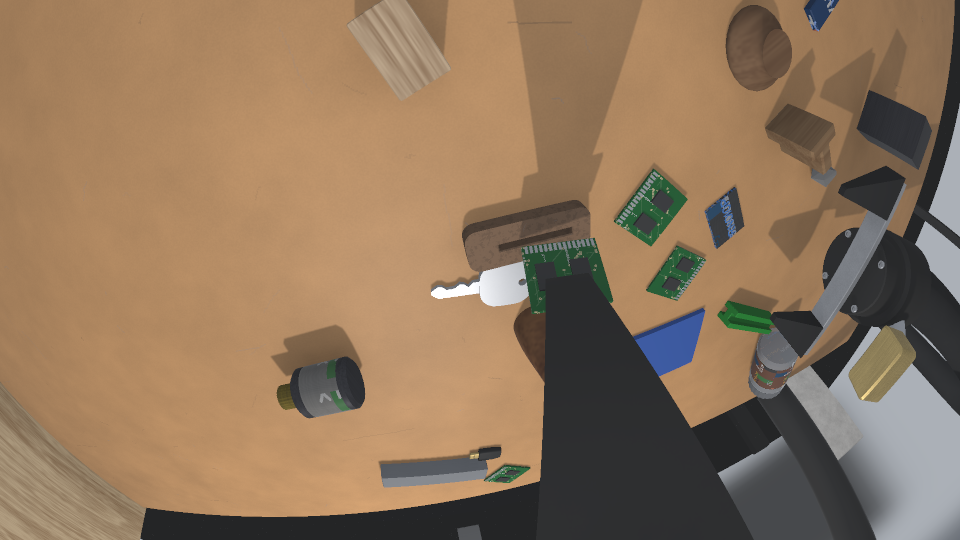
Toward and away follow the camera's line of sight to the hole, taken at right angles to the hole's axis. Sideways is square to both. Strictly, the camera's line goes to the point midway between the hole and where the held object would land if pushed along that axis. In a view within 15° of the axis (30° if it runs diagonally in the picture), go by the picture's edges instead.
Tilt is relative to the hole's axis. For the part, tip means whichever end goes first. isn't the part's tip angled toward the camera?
yes

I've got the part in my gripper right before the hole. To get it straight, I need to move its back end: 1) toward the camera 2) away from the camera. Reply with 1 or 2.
1

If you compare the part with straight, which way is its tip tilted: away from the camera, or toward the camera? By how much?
Toward the camera, 14 degrees

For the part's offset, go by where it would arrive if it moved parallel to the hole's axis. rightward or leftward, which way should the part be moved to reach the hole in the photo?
leftward

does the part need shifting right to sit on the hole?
no

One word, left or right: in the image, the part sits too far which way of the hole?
right

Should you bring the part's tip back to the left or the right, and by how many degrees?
The left, 16°
